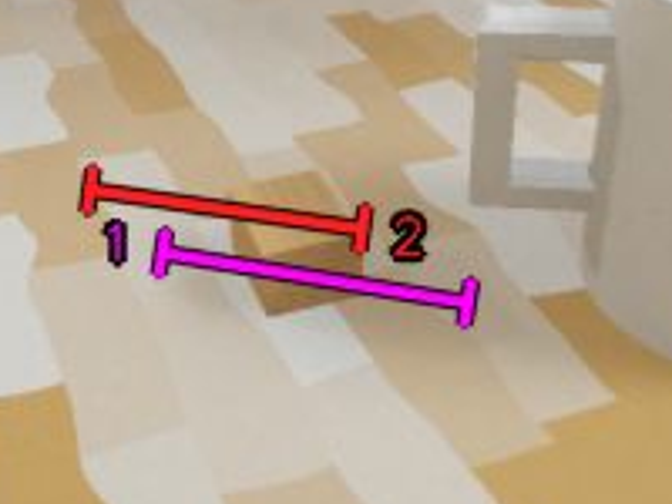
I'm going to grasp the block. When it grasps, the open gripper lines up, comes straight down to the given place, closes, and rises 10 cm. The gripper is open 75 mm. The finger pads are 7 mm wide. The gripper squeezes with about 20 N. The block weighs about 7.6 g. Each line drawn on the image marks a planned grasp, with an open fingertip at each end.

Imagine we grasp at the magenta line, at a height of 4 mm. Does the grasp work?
Yes
